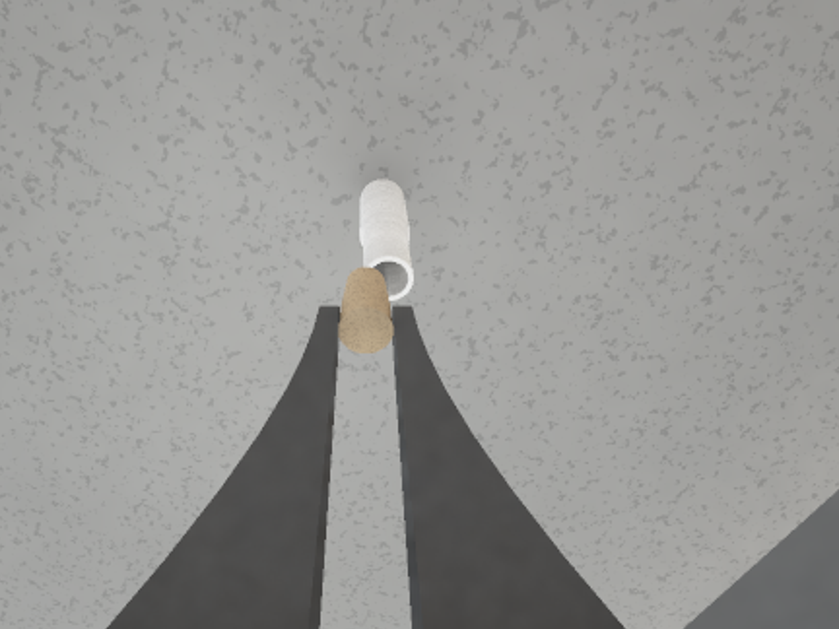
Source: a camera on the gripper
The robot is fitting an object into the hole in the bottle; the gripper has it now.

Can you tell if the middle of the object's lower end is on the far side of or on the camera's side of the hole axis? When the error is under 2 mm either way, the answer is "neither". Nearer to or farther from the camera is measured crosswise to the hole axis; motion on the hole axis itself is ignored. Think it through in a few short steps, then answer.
Tip at x=365, y=284, hole at x=388, y=279
Gap along the axis ≈ 26.6 mm
Pushed straight in, it lands at x=365, y=252
Its miss has a component of 27.2 px towards the camera
Scale that way ≈ 2.15 px/mm
Offset = 27.2 / 2.15 = 12.7 mm
Answer: camera's side
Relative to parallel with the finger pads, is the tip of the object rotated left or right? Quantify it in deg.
0°
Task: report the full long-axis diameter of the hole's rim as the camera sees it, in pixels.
40
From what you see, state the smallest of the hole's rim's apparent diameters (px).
35
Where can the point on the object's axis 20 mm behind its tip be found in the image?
x=365, y=312
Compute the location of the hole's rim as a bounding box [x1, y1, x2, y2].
[368, 261, 408, 296]
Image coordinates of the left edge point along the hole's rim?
x=368, y=279
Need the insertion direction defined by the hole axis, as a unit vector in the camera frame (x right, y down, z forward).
[0.00, -0.46, 0.89]
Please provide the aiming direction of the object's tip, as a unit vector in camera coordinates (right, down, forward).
[0.00, -0.46, 0.89]
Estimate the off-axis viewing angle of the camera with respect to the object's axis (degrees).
29
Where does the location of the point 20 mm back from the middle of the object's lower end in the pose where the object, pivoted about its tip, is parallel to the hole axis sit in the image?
x=365, y=312
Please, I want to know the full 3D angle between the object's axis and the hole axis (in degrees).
0
